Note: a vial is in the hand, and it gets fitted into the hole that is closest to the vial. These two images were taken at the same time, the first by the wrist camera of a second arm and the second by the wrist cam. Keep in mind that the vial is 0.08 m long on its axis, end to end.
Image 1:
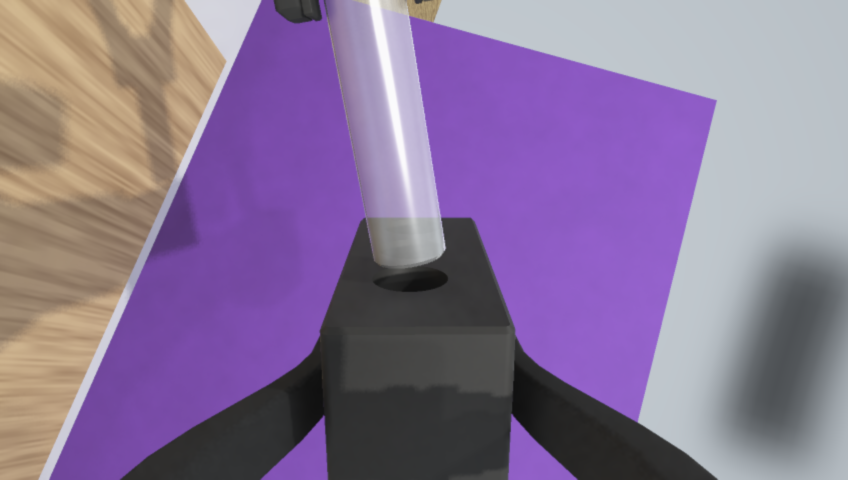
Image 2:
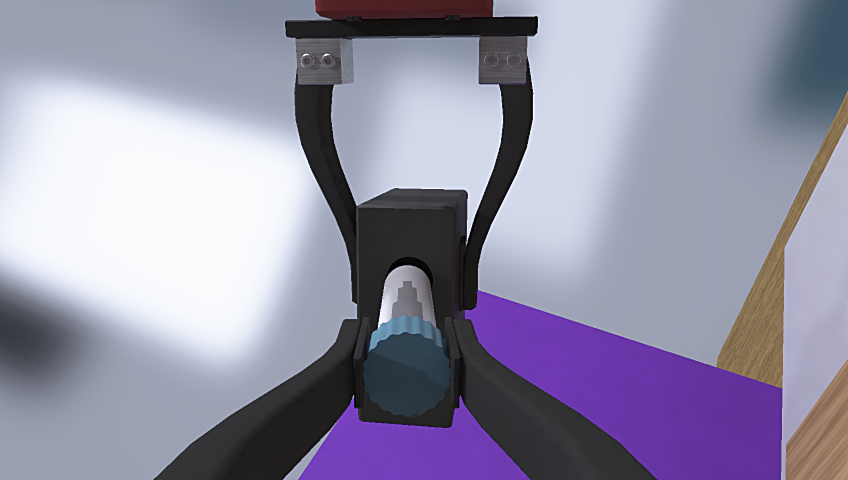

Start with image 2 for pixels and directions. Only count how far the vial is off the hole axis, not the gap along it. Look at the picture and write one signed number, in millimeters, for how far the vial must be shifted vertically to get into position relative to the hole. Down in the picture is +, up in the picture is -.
-1.7 mm

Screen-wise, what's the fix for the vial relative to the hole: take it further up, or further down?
Take it further up on the screen.

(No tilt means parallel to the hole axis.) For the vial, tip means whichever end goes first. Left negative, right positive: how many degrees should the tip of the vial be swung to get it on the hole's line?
9°

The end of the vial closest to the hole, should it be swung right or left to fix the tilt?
It should be swung right.

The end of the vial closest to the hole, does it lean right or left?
It leans left.
